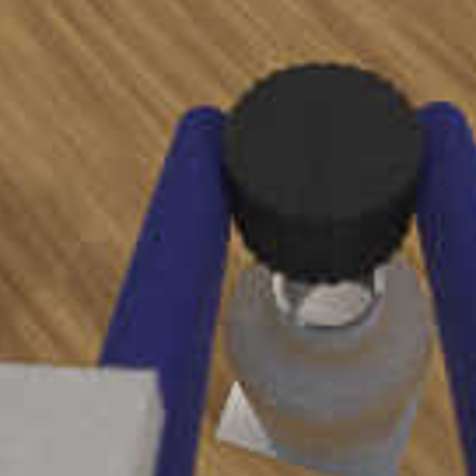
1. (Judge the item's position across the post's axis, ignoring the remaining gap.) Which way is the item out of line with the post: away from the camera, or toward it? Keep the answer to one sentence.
It is out of line toward the camera.
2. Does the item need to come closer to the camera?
No.
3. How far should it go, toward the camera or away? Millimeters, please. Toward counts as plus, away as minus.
-1.5 mm
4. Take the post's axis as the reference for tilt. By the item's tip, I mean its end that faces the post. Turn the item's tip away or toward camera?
away
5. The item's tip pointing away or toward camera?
toward
